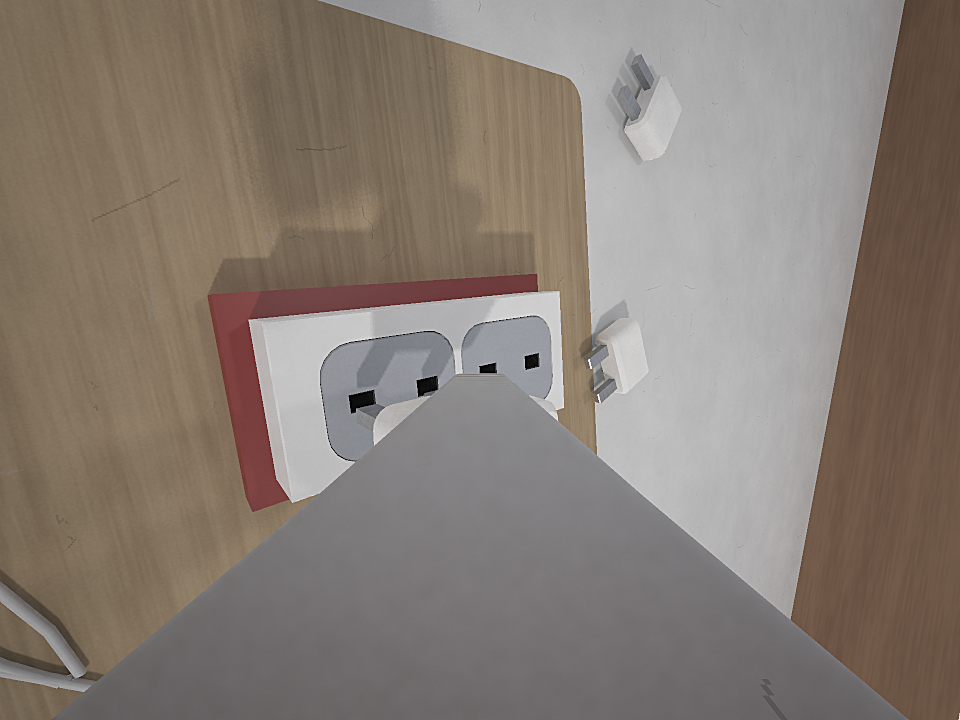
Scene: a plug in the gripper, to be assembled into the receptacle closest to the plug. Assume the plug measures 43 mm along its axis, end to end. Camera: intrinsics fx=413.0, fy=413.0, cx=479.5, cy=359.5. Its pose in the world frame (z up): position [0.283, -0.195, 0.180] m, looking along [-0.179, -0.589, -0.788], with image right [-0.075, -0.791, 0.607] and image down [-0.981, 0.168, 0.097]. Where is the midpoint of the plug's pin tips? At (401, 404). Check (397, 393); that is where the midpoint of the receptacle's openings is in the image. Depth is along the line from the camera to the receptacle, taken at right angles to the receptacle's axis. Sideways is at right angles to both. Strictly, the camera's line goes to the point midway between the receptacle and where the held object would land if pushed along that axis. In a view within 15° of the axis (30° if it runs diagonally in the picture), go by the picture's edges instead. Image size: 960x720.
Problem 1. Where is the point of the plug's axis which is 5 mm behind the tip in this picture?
(410, 408)
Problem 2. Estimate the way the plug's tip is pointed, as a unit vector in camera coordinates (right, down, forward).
[-0.67, -0.15, 0.72]
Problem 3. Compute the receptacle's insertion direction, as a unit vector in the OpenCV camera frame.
[-0.61, -0.10, 0.79]
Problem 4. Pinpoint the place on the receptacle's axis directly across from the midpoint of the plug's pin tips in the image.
(408, 397)
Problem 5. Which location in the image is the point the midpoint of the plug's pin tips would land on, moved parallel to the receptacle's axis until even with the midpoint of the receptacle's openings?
(390, 400)
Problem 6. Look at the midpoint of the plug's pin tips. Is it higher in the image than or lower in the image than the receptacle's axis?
lower
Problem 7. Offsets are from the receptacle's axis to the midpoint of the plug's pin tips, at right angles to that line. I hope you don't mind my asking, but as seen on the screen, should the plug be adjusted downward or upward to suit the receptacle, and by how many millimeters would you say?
Upward, 2.6 mm
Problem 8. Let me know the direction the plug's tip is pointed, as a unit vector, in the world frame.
[0.06, 0.08, -0.99]
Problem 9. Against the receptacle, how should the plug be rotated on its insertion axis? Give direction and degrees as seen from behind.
Anticlockwise 3°
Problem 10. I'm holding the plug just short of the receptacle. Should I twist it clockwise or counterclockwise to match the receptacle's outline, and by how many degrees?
Counterclockwise, 3 degrees.
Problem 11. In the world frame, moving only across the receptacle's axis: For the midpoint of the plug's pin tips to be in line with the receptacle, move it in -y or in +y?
-y
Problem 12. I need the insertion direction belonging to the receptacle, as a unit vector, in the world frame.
[0.00, 0.00, -1.00]
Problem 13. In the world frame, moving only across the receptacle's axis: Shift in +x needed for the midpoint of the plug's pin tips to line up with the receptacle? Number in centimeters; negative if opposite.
0.15
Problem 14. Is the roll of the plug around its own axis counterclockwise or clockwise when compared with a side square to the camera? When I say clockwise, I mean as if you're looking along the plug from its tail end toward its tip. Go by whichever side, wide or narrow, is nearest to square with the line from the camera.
counterclockwise
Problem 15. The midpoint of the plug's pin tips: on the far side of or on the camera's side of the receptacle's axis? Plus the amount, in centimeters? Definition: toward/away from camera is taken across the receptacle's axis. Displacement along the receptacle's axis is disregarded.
camera's side, 0.13 cm
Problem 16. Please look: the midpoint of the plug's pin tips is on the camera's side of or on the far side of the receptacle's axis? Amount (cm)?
camera's side, 0.13 cm
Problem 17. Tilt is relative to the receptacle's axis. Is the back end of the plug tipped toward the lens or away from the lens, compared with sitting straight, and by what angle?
Away from the lens, 6°
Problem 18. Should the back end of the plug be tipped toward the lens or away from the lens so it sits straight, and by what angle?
Toward the lens, 6°
